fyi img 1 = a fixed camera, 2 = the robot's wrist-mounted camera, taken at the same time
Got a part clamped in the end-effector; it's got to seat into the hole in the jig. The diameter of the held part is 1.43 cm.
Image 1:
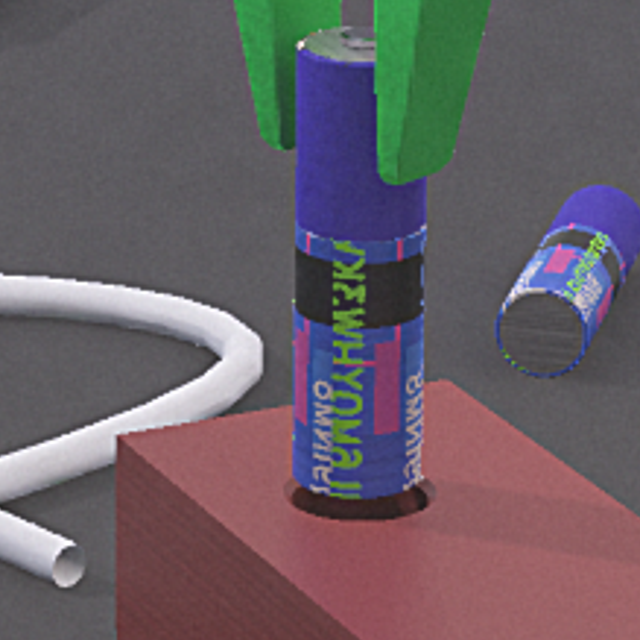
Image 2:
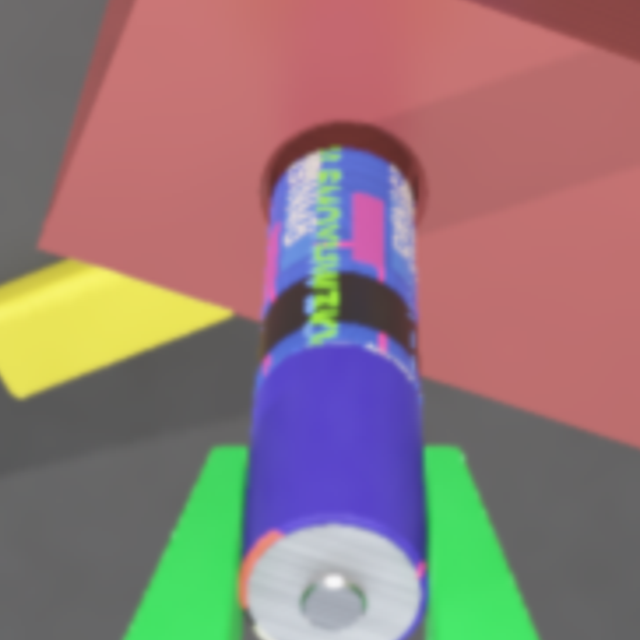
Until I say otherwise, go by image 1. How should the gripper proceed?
It's lined up and straight, so slide it straight in.
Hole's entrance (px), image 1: (359, 491)
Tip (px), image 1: (356, 476)
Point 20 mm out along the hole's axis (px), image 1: (362, 322)
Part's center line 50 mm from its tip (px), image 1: (363, 43)
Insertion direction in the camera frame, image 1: [-0.03, 0.94, 0.35]
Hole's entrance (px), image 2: (343, 193)
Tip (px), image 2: (342, 208)
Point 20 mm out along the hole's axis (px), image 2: (341, 318)
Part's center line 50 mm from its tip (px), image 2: (333, 594)
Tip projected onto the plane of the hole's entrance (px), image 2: (342, 197)
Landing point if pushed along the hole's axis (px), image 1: (356, 492)
